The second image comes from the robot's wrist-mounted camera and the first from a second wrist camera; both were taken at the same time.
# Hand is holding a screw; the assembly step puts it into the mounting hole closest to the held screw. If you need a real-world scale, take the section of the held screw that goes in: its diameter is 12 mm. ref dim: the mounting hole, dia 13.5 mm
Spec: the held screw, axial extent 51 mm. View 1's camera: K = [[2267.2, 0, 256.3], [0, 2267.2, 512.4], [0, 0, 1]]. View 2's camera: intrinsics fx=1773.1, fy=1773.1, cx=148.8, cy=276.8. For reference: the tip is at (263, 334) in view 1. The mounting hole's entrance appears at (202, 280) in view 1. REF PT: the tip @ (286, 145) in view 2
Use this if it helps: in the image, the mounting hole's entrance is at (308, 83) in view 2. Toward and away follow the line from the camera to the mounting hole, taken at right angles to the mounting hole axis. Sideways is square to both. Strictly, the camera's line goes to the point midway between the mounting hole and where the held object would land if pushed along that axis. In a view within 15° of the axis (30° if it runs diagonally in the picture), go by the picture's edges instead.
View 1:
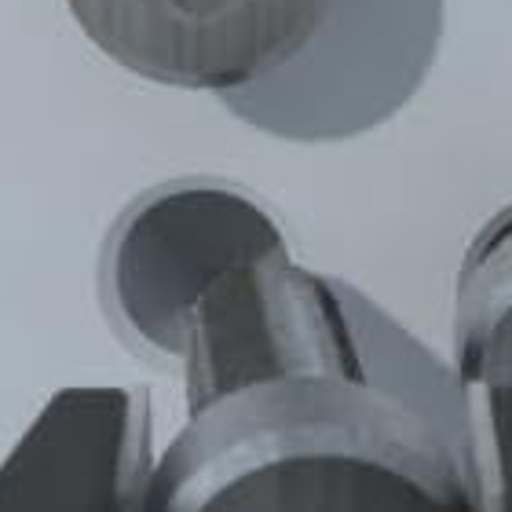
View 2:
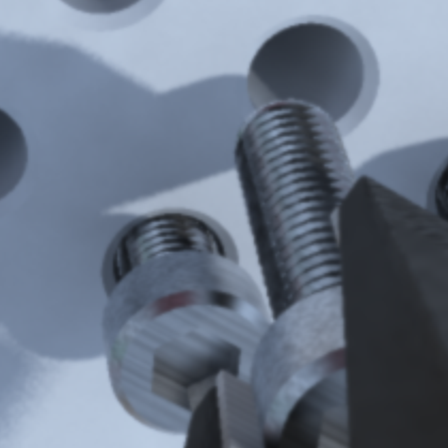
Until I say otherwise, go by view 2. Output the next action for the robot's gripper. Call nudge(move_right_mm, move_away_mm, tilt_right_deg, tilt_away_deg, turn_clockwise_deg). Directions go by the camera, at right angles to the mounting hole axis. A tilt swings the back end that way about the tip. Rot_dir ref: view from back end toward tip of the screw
nudge(5.0, -1.3, 3, -3, 0)
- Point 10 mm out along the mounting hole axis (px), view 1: (196, 315)
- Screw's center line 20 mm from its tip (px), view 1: (280, 417)
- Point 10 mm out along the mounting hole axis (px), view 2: (325, 120)
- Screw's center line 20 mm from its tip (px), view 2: (315, 242)
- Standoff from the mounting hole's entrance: 9.0 mm
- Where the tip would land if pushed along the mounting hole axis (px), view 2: (272, 111)
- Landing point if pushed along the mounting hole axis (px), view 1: (265, 301)
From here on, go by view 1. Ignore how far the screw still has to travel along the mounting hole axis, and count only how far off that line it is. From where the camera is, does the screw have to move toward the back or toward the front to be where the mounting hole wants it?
front
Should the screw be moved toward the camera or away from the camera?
toward the camera
